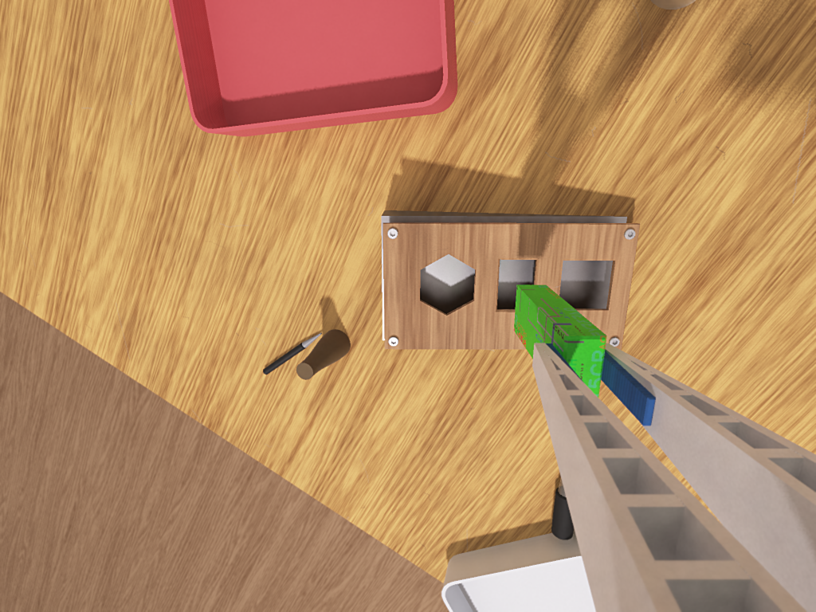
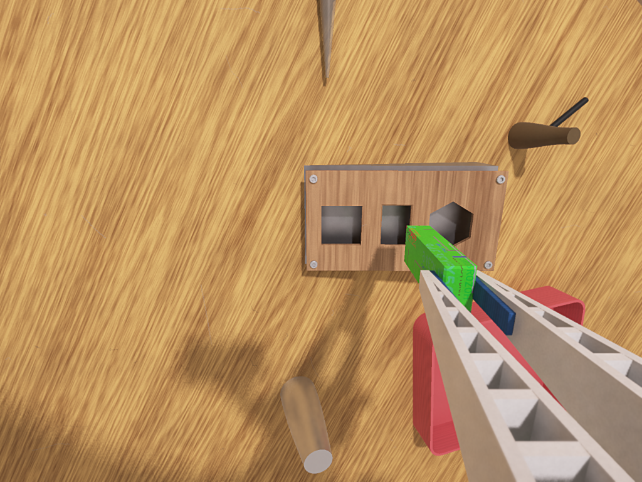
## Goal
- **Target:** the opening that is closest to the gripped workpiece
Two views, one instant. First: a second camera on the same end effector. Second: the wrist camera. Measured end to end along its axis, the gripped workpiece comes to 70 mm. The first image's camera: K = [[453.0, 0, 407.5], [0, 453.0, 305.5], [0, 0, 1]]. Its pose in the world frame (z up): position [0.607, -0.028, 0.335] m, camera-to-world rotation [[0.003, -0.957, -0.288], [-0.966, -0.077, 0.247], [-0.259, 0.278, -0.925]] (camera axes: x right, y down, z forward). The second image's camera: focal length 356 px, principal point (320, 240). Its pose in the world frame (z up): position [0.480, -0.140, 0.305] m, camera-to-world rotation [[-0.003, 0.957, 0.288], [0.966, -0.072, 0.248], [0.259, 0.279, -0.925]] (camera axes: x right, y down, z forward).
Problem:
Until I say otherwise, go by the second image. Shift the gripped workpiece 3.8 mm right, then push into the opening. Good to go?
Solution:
No. That move goes the wrong way. Move the gripped workpiece 3.8 mm left. Then push it straight in.
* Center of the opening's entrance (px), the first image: (516, 285)
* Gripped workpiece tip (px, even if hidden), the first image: (529, 307)
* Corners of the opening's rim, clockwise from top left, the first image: (500, 259), (537, 259), (533, 310), (497, 310)
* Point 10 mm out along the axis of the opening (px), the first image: (521, 290)
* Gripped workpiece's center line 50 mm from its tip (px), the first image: (563, 346)
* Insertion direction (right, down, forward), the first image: [0.00, -0.29, 0.96]
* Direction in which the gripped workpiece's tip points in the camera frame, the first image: [0.00, -0.29, 0.96]
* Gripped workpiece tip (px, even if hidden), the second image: (416, 243)
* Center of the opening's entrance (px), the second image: (396, 225)
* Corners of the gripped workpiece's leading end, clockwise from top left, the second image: (407, 226), (427, 226), (424, 259), (405, 259)
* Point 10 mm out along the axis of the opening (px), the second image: (398, 229)
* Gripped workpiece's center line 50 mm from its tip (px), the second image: (443, 274)
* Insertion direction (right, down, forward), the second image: [0.00, -0.29, 0.96]
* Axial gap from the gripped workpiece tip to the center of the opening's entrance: 42.2 mm
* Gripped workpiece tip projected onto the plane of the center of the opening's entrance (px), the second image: (401, 225)
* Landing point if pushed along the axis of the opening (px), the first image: (510, 285)
